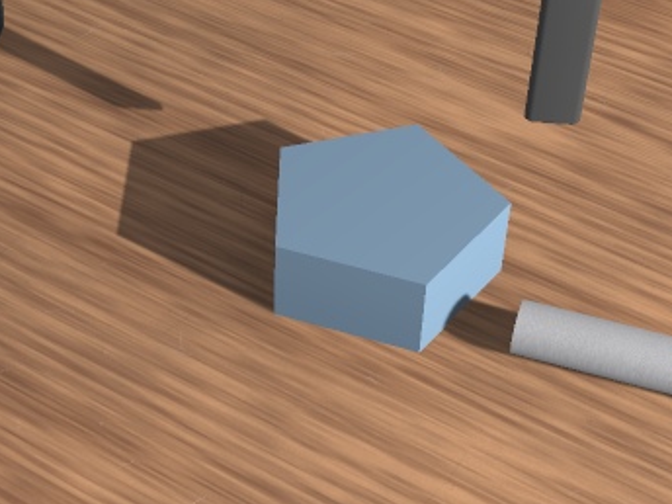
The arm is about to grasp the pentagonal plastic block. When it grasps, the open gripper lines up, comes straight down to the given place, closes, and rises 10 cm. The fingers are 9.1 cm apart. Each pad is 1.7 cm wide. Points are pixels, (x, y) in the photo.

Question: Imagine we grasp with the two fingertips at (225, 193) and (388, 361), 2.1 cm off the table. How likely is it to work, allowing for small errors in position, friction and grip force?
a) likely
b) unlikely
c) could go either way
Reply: b
